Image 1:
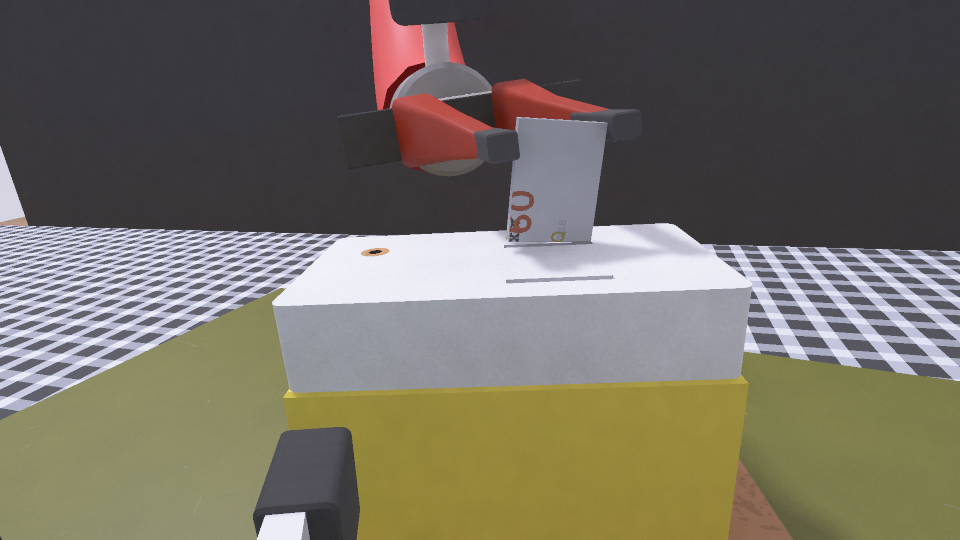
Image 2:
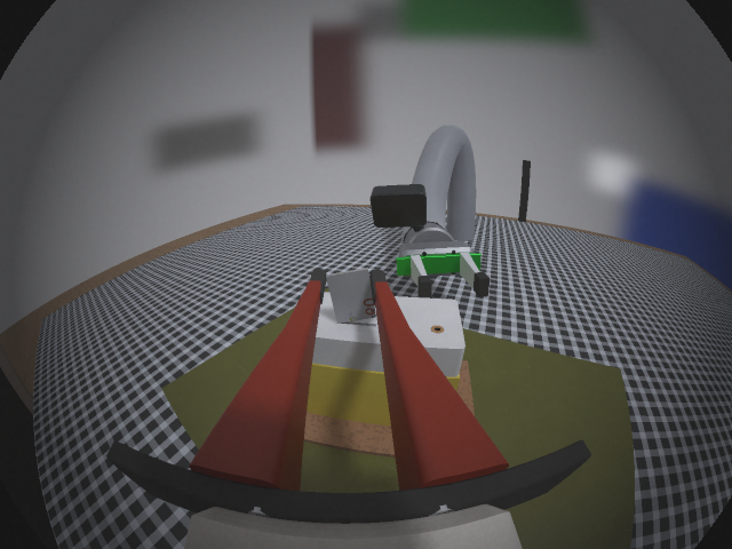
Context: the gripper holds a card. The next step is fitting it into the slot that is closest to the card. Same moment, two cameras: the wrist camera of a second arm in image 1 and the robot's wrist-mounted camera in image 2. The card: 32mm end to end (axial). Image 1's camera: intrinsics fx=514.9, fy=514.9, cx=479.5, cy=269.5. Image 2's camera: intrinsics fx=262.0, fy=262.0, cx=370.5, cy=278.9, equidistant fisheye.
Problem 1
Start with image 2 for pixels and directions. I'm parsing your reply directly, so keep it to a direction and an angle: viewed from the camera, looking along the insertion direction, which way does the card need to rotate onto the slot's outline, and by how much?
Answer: clockwise 15°

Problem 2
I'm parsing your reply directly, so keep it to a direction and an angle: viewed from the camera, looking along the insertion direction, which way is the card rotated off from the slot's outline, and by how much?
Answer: counterclockwise 15°

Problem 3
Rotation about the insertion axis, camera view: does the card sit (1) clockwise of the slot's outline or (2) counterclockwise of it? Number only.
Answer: 2

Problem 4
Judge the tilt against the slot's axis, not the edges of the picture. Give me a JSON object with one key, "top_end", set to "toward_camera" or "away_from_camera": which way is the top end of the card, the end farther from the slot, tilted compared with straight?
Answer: {"top_end": "away_from_camera"}

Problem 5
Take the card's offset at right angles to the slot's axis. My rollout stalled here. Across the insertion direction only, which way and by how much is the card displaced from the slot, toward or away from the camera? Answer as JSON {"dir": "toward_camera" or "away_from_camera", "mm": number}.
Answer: {"dir": "away_from_camera", "mm": 1.8}

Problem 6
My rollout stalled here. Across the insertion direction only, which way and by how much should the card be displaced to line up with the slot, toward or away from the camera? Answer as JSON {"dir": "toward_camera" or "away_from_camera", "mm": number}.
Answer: {"dir": "toward_camera", "mm": 1.8}

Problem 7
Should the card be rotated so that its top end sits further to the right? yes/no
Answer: yes
